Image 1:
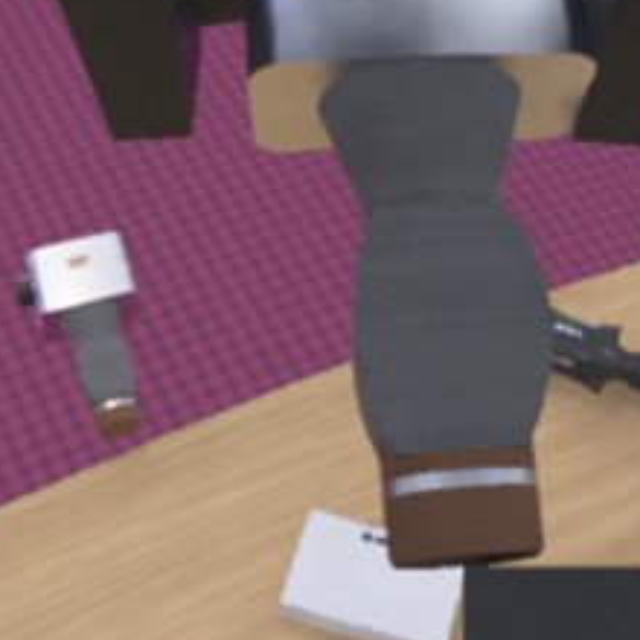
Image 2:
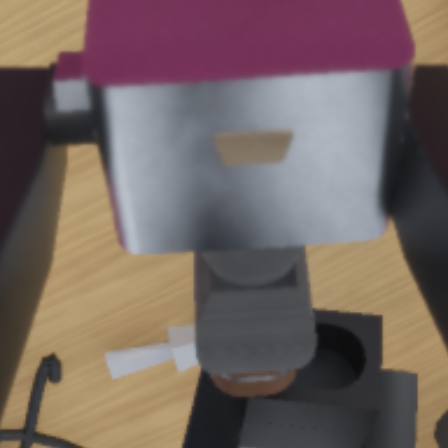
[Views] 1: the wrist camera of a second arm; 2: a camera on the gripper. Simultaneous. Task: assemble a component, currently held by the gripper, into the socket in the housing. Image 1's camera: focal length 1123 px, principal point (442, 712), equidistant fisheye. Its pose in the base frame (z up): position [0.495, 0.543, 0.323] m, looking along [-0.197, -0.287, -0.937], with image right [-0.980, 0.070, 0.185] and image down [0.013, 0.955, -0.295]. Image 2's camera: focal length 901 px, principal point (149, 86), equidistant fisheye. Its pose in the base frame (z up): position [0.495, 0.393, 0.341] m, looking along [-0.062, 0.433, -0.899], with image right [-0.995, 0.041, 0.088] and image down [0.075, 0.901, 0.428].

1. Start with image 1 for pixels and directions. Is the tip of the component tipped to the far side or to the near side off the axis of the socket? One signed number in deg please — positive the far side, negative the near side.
-1
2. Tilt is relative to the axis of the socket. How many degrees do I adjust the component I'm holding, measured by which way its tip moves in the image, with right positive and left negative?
-6°
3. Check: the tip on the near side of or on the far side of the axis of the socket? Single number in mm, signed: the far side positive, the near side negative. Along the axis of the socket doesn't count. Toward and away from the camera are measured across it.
-4.6
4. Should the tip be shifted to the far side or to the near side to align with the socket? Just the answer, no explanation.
far side
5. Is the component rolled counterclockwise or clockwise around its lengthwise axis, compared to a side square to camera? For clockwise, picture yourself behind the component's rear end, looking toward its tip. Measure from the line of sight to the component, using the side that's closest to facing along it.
counterclockwise
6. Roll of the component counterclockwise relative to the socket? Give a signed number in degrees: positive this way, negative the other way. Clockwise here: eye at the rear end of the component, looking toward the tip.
9
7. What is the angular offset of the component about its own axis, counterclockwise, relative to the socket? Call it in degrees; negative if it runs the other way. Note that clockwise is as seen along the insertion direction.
9
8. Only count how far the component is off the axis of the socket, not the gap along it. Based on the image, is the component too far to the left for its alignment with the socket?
Yes
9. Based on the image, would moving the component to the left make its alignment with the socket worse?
Yes
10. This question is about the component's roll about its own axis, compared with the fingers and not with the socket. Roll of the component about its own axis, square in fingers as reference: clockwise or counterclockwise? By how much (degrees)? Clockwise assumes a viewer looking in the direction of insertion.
0 degrees
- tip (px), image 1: (467, 561)
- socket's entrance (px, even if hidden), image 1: (583, 573)
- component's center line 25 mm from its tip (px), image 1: (441, 305)
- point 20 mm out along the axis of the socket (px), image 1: (580, 371)
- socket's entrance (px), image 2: (318, 355)
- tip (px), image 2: (253, 368)
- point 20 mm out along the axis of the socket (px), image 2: (337, 296)
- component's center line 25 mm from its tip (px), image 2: (252, 288)
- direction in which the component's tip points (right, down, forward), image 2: [0.10, 0.72, 0.69]
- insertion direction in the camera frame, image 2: [0.01, 0.70, 0.72]
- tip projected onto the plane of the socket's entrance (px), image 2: (252, 371)
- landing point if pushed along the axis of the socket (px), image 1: (467, 570)
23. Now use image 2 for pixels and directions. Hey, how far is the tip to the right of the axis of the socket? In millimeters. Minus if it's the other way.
-10.2
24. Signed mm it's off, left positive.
10.2 mm
